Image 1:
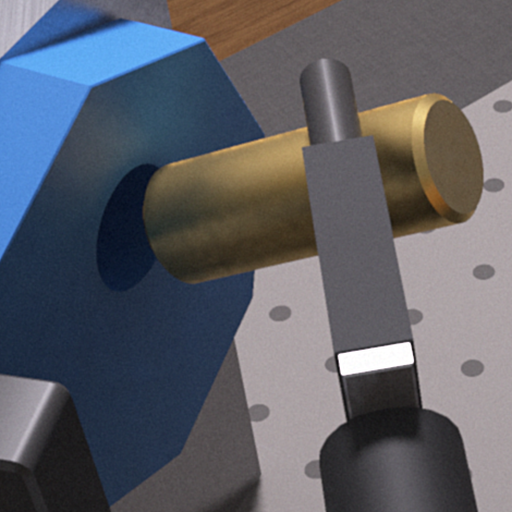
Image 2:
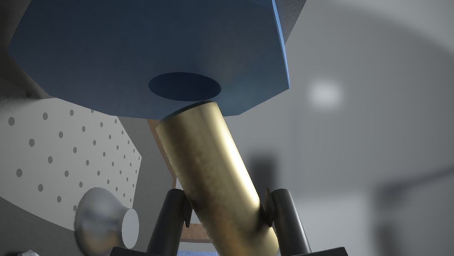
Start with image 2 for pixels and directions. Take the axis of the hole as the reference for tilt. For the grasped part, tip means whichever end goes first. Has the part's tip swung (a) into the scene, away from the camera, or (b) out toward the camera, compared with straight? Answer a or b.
b
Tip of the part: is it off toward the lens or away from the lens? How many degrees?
Toward the lens, 6°
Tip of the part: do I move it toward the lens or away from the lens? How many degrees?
Away from the lens, 6°
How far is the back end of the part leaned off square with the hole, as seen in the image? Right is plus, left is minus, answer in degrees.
26°
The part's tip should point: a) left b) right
b
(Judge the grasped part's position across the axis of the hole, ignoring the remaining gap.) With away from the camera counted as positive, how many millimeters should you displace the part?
-5 mm
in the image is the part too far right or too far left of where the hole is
too far right
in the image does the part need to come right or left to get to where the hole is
left
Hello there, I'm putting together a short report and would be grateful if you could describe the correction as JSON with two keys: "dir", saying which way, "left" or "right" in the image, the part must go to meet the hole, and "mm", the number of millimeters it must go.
{"dir": "left", "mm": 1}
